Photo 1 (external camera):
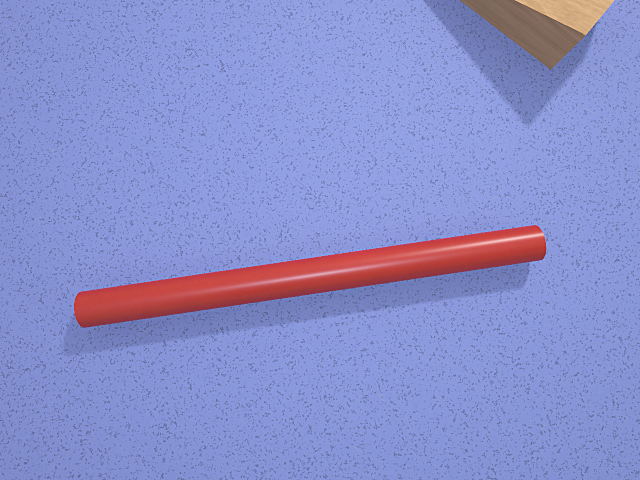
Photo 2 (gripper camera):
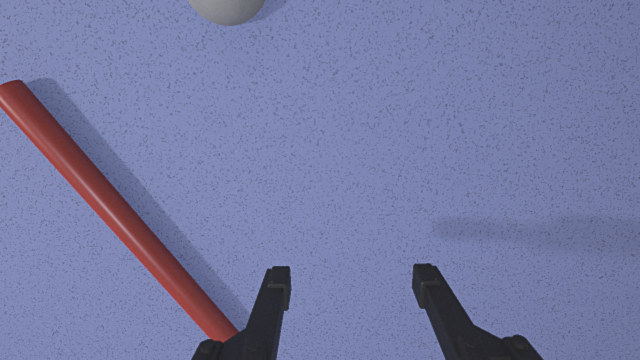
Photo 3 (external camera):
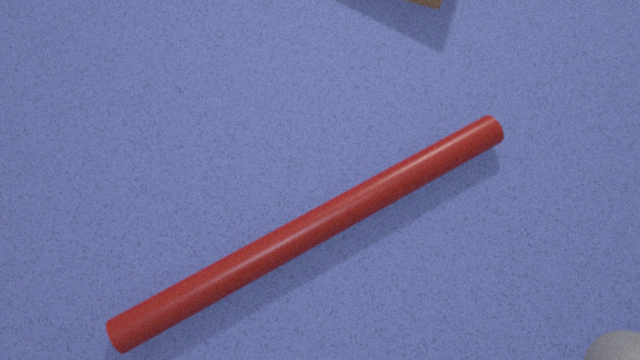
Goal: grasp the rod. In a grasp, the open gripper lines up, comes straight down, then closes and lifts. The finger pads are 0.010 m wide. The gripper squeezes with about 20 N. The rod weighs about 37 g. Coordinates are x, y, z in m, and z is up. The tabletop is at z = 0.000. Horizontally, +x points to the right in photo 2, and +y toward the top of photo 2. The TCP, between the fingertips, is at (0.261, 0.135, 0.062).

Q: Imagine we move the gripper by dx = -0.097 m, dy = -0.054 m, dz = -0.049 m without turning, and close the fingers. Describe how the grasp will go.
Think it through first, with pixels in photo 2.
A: Open fingertips: (146, 304) and (231, 303)
Their height above the table: 0.013 m
Way in: clear.
The fingers overlap it by 0.003 m from their tips.
They meet a corner or a slope.
That's too steep for friction to hold.
Answer: It slips out of the fingers as they lift.

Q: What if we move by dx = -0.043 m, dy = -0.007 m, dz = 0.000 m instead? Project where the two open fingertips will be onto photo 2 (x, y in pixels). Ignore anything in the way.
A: (198, 290) and (316, 288)

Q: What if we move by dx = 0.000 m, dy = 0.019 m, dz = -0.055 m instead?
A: (298, 194) and (392, 191)

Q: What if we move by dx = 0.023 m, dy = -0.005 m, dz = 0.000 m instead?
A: (341, 288) and (461, 286)

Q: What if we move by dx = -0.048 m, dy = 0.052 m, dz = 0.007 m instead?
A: (160, 172) and (301, 169)

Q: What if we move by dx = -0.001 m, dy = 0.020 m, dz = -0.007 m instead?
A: (289, 230) and (410, 227)

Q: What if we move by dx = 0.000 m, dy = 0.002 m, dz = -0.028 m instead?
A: (295, 243) and (399, 241)

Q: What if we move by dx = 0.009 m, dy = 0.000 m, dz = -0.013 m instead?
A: (312, 261) and (425, 259)

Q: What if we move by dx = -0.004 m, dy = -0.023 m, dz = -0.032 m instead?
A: (290, 279) and (387, 278)
